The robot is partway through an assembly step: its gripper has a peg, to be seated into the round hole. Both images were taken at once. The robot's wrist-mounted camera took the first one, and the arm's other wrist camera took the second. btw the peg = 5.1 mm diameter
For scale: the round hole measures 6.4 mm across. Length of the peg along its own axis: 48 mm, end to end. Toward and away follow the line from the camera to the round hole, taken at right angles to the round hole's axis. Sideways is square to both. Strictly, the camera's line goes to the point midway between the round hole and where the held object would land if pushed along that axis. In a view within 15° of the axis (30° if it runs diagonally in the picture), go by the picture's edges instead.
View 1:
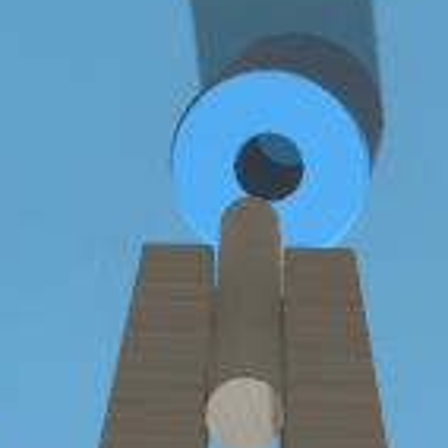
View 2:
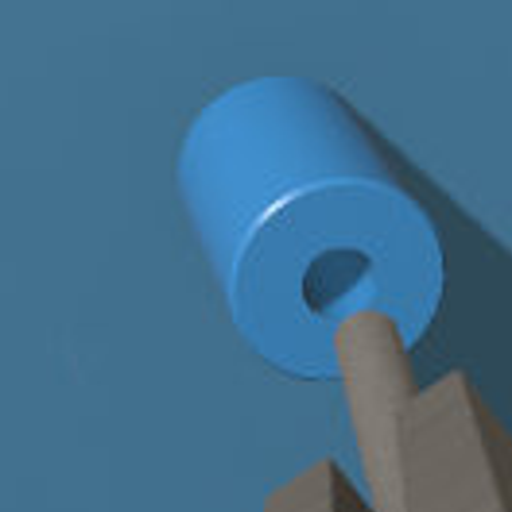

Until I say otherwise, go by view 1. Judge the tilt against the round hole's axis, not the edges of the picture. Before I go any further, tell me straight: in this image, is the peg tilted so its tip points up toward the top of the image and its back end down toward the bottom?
Yes

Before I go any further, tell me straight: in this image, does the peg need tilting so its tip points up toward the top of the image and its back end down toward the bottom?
No

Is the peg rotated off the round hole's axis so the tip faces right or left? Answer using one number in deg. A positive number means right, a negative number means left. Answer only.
-5.7

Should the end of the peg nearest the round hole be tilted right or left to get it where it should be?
right

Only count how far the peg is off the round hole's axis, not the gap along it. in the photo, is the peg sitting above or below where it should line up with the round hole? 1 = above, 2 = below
2

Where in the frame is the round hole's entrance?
(269, 167)

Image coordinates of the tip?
(249, 225)

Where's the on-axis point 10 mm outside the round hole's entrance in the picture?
(257, 187)

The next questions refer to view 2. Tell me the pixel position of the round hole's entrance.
(339, 283)

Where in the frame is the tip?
(367, 340)

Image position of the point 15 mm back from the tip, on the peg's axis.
(393, 436)

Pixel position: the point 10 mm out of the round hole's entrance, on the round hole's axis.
(368, 334)

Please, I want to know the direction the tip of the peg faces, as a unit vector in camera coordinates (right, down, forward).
[-0.08, -0.32, 0.94]

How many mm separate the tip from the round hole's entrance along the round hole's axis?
15.0 mm

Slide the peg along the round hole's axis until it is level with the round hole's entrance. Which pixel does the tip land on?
(324, 262)

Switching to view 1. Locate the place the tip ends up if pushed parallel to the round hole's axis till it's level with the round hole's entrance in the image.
(267, 193)

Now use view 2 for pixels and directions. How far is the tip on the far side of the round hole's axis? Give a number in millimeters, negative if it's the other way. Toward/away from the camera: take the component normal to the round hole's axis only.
-2.4
